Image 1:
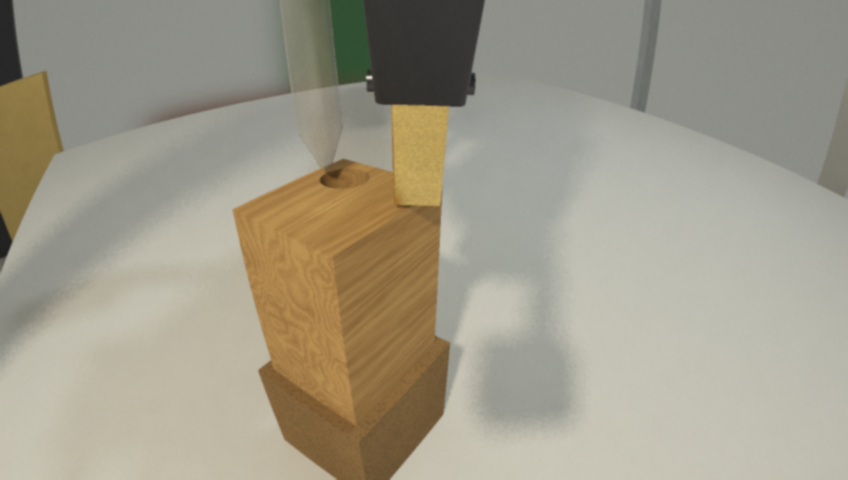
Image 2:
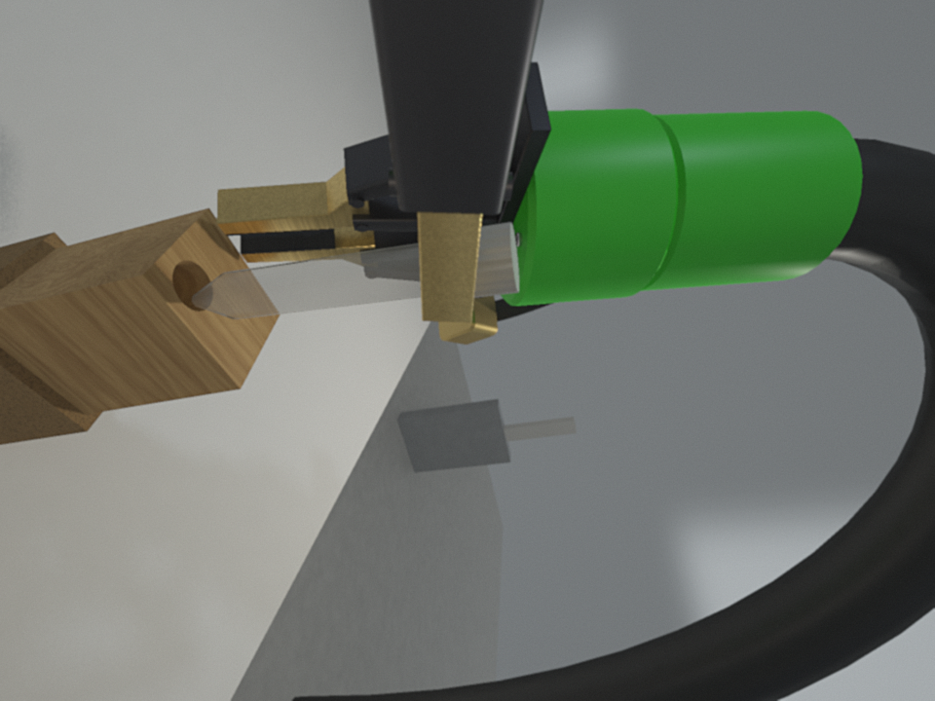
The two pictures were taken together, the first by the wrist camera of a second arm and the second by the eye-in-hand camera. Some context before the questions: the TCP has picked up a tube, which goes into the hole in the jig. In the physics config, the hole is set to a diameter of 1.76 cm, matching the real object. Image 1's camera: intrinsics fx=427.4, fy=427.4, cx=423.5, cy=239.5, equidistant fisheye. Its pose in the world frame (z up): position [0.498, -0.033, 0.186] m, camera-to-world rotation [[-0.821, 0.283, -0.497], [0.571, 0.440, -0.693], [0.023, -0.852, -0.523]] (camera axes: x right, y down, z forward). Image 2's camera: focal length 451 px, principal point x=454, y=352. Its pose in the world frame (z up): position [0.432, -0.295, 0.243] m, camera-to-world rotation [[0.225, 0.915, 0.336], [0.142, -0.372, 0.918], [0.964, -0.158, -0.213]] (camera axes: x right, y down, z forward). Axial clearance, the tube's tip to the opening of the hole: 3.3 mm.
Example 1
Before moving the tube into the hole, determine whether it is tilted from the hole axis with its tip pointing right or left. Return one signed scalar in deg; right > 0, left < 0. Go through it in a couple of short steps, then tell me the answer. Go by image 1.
Tip at x=326, y=167
50 mm back along its center line: x=307, y=23
If it were straight, that would be at x=318, y=21
The difference has a component of 11.5 px left
At about 3.17 px/mm, that's 11.5 / 3.17 = 3.6 mm
Its back end leans asin(3.6 / 50) = 4° that way, so its tip points right
Final answer: 4

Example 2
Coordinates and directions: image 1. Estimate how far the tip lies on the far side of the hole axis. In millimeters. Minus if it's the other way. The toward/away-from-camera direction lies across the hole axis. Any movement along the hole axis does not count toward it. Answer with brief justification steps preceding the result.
Image 1: tip at x=326, y=167, hole at x=344, y=178
Image 2: tip at x=196, y=300, hole at x=193, y=286
Let g be the gap along the axis, d the offset away from image 1's camera, and s the offset to the right in image 1
s ≈ -6.1 mm
In image 1 it looks 4.3 mm out along the axis: 0.92 g + 0.39 d + 0.01 s = 4.3
In image 2 it looks -0.8 mm out along the axis: 0.77 g - 0.61 d + 0.2 s = -0.8
Solving: g = 3.3 mm, d = 3.4 mm
Final answer: 3.4

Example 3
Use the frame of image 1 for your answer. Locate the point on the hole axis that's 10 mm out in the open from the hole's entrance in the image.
x=343, y=150

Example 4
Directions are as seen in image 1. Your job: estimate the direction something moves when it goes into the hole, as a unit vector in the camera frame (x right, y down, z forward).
[-0.02, 0.85, 0.52]

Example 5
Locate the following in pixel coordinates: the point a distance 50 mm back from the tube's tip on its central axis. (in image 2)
x=333, y=282

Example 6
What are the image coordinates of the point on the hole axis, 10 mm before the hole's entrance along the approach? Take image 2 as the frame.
x=218, y=280

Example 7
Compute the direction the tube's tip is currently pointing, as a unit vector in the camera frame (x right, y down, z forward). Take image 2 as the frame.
[-0.97, 0.09, 0.23]

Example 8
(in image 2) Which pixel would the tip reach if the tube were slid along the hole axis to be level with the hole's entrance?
x=188, y=302

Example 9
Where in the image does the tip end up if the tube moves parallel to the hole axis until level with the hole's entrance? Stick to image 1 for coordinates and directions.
x=327, y=175

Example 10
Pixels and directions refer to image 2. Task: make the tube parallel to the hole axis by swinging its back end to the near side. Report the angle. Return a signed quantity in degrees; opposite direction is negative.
-2

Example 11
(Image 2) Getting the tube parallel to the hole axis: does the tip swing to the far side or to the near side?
Near side

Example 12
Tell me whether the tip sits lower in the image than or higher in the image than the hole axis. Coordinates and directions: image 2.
Lower

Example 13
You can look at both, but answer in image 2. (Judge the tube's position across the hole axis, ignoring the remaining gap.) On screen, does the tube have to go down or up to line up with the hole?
Up
